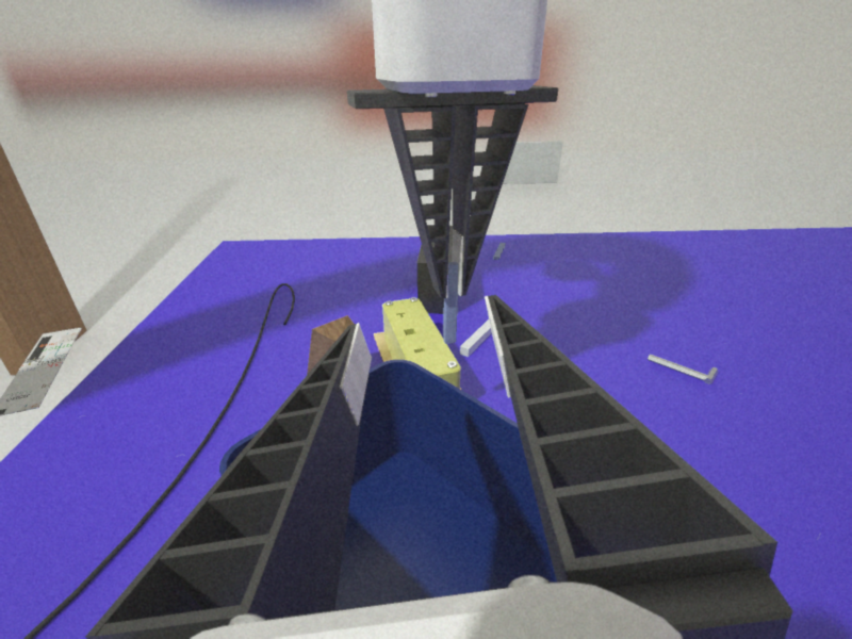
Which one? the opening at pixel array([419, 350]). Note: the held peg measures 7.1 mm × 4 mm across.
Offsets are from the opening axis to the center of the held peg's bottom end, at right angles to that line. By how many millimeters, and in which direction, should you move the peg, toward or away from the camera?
31.2 mm away from the camera
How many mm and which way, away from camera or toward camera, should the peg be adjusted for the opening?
31.2 mm away from the camera.
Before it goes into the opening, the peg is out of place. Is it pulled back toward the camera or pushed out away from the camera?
Pulled back
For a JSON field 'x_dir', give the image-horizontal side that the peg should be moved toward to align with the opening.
left
